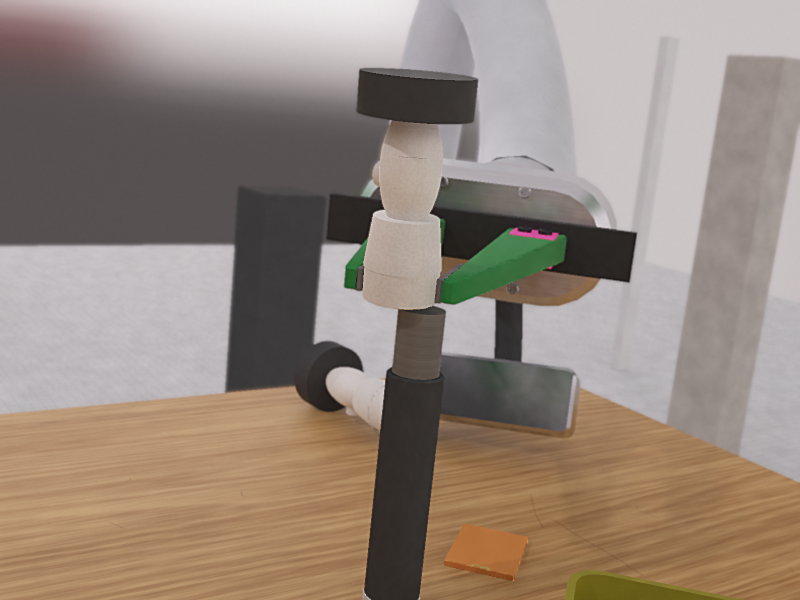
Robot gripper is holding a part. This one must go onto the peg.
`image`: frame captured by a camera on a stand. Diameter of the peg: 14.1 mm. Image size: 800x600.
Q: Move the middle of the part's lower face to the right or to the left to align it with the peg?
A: Right
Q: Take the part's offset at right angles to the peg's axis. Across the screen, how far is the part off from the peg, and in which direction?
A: 6.9 mm to the left
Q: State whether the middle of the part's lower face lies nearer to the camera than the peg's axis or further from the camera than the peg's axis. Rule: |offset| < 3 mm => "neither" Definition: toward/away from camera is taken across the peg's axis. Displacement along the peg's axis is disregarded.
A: neither
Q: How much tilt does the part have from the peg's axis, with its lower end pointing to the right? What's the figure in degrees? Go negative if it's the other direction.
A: 1
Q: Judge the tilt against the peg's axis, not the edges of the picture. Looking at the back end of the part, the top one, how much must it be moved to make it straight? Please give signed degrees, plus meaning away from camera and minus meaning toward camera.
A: +5°
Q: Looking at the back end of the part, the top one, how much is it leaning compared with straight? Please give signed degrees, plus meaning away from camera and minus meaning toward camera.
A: -5°
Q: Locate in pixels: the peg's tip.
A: (422, 309)
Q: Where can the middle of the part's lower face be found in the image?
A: (399, 298)
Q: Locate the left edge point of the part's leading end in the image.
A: (362, 295)
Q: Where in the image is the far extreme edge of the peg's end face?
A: (422, 303)
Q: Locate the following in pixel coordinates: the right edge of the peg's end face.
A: (446, 311)
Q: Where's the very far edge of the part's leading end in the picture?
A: (401, 288)
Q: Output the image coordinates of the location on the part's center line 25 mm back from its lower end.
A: (406, 214)
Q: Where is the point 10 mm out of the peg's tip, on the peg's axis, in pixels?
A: (425, 275)
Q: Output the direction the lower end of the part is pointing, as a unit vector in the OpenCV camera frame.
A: [-0.08, 0.95, 0.29]
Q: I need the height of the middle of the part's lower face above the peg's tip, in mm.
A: 2.1 mm
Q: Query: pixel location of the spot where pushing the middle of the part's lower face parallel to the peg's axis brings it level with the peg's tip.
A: (399, 305)
